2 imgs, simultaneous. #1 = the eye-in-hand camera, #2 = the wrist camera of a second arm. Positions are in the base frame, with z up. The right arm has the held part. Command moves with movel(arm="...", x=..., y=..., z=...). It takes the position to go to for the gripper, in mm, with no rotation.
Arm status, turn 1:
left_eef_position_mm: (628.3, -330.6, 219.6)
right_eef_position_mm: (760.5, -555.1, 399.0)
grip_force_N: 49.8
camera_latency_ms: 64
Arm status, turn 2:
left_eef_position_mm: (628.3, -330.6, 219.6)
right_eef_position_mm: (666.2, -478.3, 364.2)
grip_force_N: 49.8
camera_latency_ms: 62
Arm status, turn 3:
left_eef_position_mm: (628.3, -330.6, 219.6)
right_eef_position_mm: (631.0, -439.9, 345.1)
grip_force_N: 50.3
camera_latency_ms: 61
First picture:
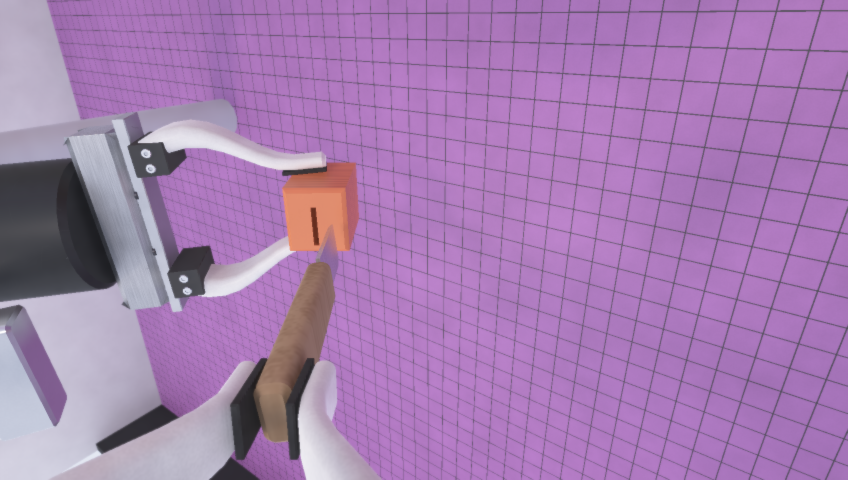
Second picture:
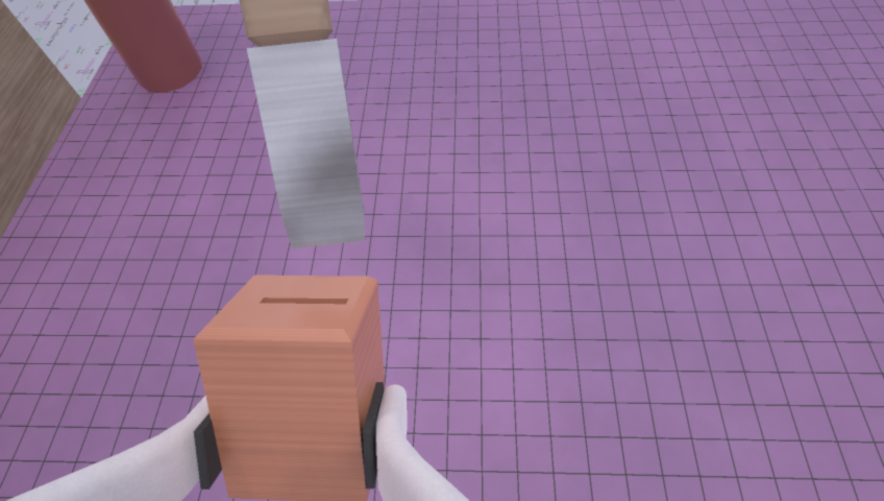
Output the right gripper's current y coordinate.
-439.9
